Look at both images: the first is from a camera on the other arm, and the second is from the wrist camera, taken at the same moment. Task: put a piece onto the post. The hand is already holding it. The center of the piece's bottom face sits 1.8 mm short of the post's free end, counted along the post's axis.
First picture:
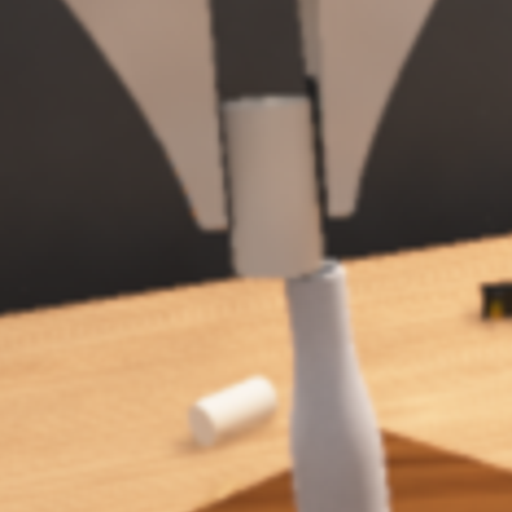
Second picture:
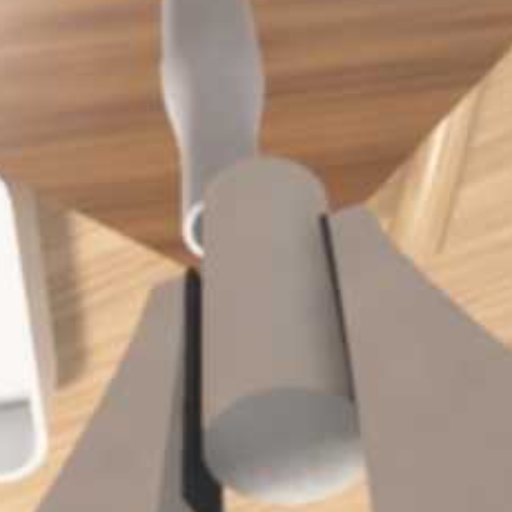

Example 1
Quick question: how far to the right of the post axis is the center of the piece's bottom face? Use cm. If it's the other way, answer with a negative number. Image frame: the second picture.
0.5
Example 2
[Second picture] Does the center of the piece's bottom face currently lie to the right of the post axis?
yes
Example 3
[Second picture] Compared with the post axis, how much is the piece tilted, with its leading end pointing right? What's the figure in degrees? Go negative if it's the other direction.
2
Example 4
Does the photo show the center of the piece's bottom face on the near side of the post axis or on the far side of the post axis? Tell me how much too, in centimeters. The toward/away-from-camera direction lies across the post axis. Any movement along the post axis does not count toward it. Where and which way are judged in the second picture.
0.5 cm to the near side
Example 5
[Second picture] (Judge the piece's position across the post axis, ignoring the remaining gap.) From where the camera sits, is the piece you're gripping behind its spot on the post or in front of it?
In front
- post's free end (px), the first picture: [313, 270]
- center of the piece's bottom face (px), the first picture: [279, 269]
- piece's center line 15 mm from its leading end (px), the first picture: [271, 185]
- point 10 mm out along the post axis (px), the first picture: [306, 216]
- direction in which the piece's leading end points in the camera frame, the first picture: [0.05, 0.95, 0.30]
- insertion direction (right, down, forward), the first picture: [0.09, 0.95, 0.30]
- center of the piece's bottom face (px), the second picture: [264, 205]
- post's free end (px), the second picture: [226, 229]
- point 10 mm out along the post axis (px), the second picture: [232, 294]
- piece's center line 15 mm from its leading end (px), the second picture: [275, 309]
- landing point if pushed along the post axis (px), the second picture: [262, 194]
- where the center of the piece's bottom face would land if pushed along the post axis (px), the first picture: [280, 279]
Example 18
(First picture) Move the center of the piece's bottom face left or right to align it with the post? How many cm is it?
0.6 cm right
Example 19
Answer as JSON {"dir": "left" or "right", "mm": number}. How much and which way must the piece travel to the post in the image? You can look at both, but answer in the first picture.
{"dir": "right", "mm": 6}
